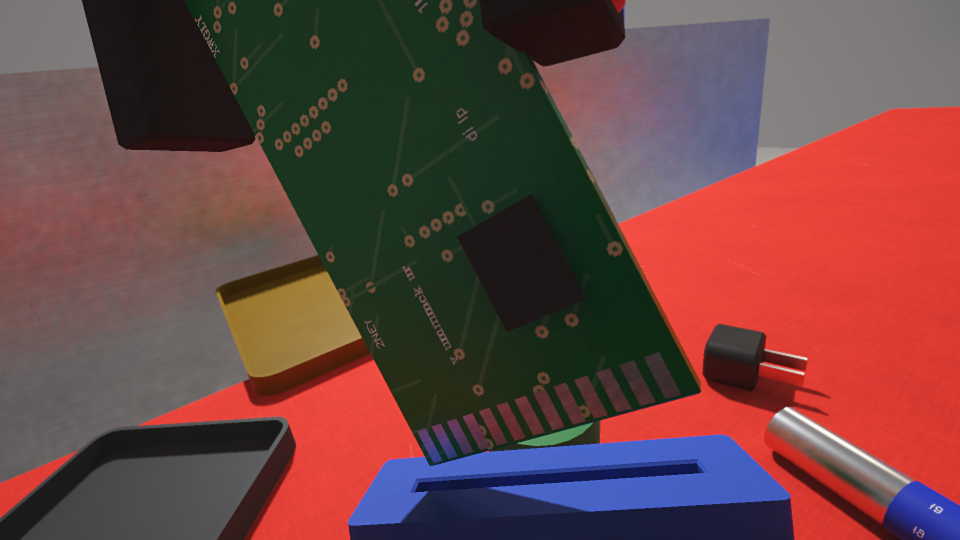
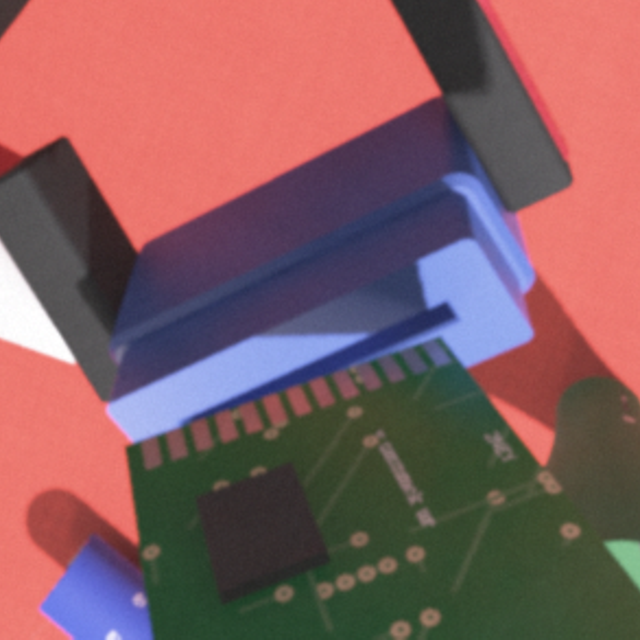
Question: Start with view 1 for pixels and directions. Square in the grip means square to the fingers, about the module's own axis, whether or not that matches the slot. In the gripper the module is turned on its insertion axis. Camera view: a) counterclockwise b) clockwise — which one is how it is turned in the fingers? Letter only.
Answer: a
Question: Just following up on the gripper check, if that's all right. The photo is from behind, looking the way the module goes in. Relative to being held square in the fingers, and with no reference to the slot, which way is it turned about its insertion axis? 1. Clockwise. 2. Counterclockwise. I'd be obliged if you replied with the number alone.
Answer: 2
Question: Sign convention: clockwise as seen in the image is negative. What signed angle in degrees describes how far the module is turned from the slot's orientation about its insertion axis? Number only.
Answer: -21
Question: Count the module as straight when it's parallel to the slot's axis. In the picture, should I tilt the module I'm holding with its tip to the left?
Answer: Yes
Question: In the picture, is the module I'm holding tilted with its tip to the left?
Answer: No
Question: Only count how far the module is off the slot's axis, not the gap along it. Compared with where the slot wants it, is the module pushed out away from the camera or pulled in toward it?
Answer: Pulled in
